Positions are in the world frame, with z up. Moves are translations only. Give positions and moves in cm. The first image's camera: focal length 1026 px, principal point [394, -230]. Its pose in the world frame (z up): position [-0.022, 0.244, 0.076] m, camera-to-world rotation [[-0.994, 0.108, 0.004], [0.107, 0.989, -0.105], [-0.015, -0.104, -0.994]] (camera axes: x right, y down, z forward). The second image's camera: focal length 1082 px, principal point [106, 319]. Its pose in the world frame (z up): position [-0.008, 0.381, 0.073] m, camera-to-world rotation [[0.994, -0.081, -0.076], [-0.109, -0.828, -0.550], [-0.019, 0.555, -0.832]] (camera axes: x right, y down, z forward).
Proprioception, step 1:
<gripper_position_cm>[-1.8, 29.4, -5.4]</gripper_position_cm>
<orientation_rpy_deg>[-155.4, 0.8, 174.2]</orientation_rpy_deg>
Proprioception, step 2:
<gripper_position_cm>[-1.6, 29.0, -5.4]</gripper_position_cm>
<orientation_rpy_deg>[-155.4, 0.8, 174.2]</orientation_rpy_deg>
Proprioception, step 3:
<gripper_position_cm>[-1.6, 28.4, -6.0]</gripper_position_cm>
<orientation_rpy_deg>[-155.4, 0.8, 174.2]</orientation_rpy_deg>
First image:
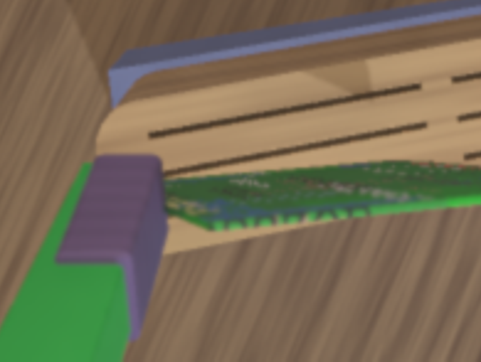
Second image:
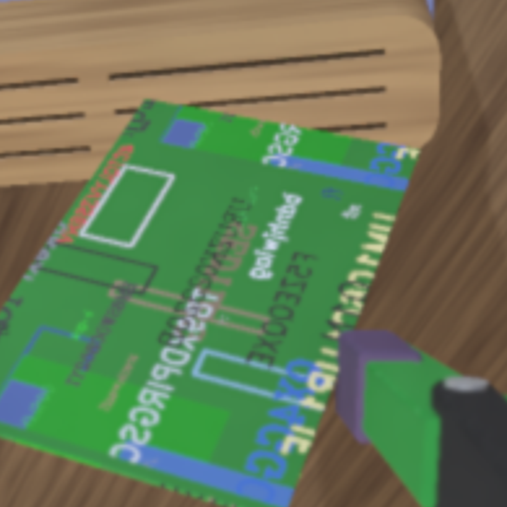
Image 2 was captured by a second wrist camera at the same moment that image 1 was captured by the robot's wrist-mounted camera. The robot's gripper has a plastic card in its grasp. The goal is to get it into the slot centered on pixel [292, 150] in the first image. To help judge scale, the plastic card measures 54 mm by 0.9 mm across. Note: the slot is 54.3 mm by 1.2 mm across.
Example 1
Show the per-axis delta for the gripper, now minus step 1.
[0.2, -1.0, -0.6]

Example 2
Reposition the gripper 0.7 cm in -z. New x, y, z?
[-1.6, 28.4, -6.7]
